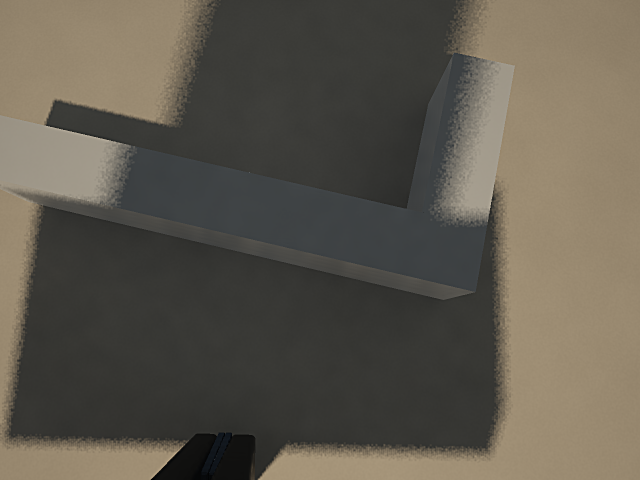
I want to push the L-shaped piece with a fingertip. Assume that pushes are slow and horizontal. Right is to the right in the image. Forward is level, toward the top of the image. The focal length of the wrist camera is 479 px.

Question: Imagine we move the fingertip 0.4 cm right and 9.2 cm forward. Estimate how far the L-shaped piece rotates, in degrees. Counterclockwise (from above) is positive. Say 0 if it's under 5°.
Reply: -27

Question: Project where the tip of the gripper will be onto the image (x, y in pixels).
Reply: (249, 149)

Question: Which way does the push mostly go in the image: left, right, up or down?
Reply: up

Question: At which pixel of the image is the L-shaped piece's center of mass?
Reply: (290, 198)
